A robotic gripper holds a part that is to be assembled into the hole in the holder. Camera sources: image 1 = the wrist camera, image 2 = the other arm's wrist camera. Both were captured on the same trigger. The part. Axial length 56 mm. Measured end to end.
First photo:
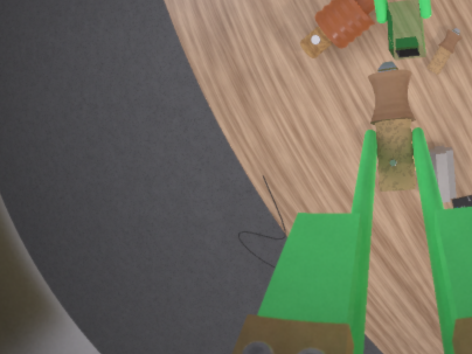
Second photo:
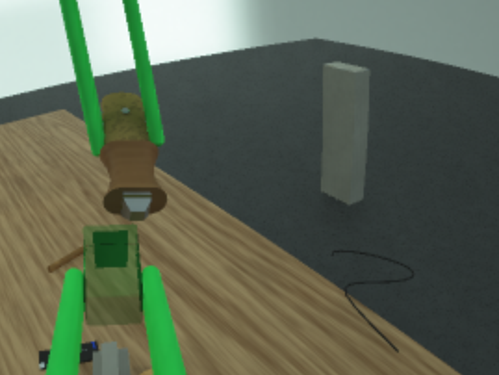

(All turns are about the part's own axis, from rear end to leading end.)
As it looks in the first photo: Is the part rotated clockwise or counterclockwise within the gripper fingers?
counterclockwise
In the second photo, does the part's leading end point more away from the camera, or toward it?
toward
